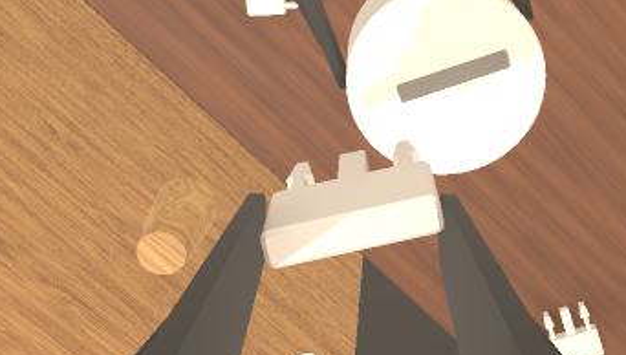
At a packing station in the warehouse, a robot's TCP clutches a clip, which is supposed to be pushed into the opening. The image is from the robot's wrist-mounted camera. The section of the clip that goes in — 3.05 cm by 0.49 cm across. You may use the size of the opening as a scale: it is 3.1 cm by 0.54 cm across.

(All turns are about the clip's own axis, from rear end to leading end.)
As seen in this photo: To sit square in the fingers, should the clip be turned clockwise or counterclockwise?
Clockwise
